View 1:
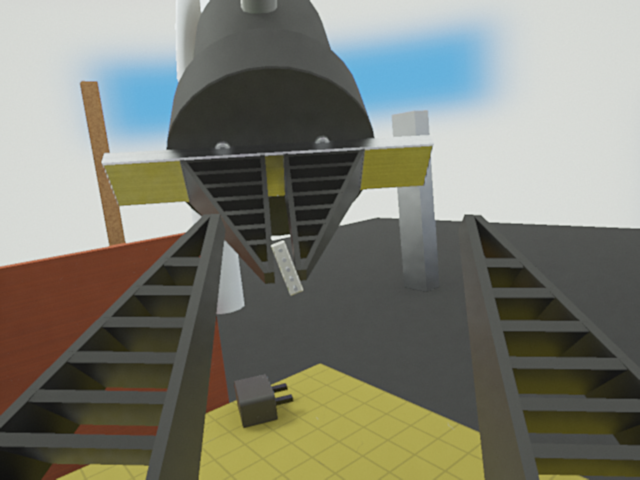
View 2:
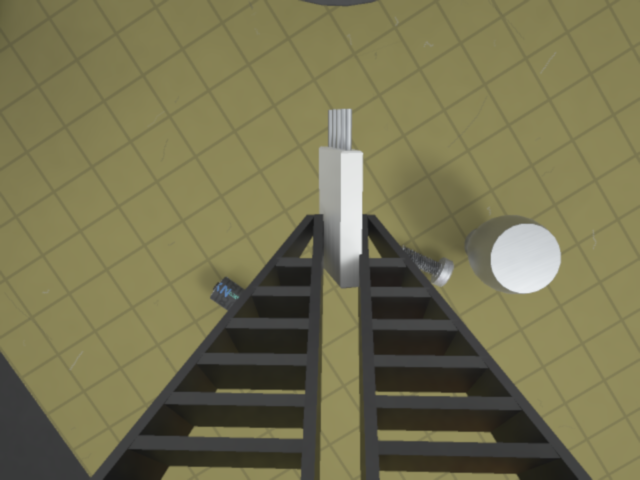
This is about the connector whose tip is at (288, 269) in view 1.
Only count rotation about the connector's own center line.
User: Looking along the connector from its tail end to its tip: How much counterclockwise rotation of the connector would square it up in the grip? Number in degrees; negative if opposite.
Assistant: 17
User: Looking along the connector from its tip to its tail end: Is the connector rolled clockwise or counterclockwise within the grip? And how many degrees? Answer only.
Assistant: 17 degrees counterclockwise
